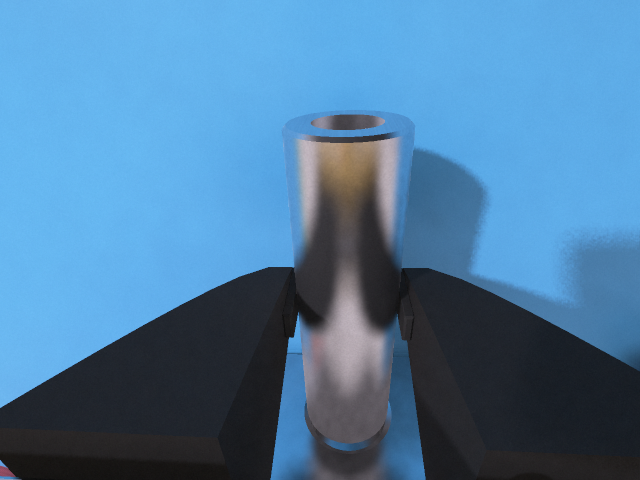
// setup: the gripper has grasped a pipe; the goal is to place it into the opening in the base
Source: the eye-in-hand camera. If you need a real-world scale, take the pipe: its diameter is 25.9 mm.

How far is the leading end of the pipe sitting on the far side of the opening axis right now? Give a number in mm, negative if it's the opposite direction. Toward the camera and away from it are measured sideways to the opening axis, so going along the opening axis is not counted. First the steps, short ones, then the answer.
Tip at (346, 403), opening at (347, 409)
Gap along the axis ≈ 9.7 mm
Pushed straight in, it lands at (346, 420)
Its miss has a component of 11.9 px towards the camera
Scale that way ≈ 2.74 px/mm
Offset = 11.9 / 2.74 = 4.3 mm
Final answer: -4.3

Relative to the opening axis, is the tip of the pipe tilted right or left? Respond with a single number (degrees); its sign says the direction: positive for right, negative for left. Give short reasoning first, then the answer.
Tip at (346, 403)
50 mm back along its center line: (347, 278)
If it were straight, that would be at (347, 278)
The difference has a component of 0.0 px right
At about 3.99 px/mm, that's 0.0 / 3.99 = 0.0 mm
Its rear end leans asin(0.0 / 50) = 0° that way
Final answer: 0
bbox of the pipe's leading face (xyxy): [307, 370, 387, 443]
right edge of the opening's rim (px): (385, 410)
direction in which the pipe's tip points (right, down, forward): [0.04, 0.86, 0.50]
